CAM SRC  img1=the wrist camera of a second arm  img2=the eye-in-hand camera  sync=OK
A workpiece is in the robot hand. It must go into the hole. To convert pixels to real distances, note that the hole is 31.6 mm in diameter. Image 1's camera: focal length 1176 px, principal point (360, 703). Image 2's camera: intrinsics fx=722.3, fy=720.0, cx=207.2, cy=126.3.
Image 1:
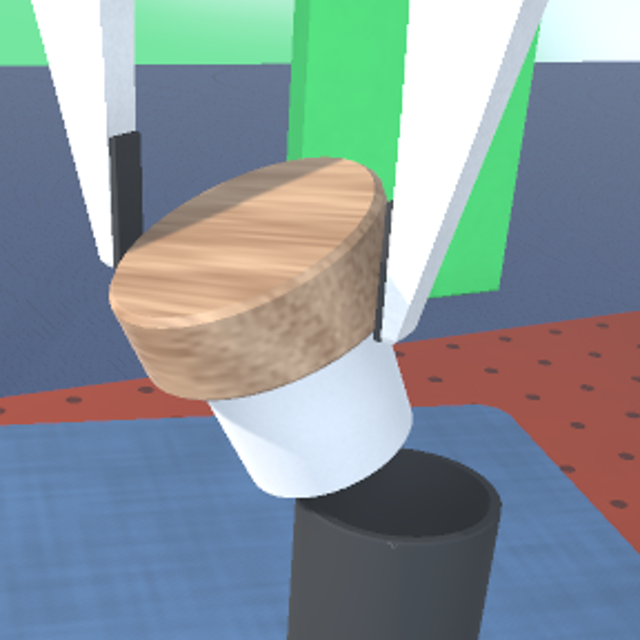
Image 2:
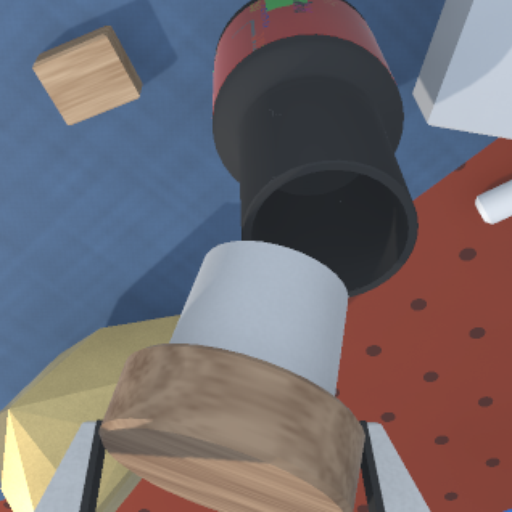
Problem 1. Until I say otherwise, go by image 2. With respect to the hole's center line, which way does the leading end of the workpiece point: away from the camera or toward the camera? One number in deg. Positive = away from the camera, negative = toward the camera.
-18

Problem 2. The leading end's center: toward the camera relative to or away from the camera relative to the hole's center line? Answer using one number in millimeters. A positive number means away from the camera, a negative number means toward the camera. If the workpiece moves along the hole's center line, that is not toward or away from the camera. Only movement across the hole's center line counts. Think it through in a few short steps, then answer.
Image 2: leading end at (274, 283), hole at (329, 235)
Image 1: leading end at (329, 440), hole at (399, 491)
Let g be the gap along the axis, d the offset away from image 2's camera, and s the offset to the right in image 2
s ≈ -12.1 mm
In image 2 it looks 7.2 mm out along the axis: 0.62 g + 0.78 d + 0.05 s = 7.2
In image 1 it looks 7.0 mm out along the axis: 0.89 g - 0.44 d - 0.11 s = 7.0
Solving: g = 8.1 mm, d = 3.5 mm
Answer: +3.5

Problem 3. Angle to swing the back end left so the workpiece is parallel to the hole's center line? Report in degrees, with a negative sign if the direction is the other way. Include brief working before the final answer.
Leading end at (274, 283)
30 mm back along its center line: (232, 434)
If it were straight, that would be at (285, 409)
The difference has a component of 59.4 px left
At about 6.02 px/mm, that's 59.4 / 6.02 = 9.9 mm
Its back end leans asin(9.9 / 30) = 19° that way, so its leading end points right
Answer: -19
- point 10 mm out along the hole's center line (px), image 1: (406, 437)
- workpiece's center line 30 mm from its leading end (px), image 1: (261, 281)
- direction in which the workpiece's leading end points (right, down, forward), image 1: [0.33, 0.64, 0.70]
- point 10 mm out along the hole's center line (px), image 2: (336, 268)
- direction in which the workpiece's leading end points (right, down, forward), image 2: [0.29, -0.74, 0.61]
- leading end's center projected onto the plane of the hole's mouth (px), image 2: (271, 256)
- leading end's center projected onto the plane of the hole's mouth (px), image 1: (326, 483)
